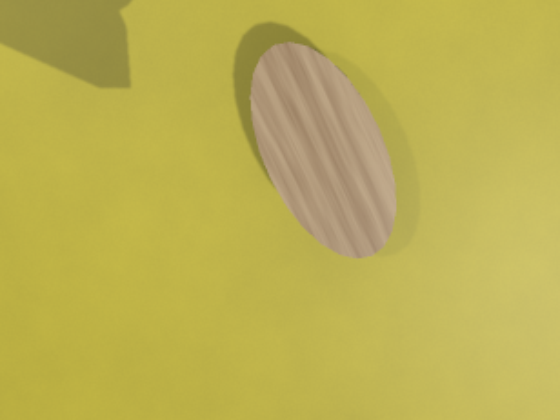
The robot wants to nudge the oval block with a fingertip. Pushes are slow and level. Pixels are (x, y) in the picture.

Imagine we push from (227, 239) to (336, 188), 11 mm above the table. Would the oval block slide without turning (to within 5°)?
No.
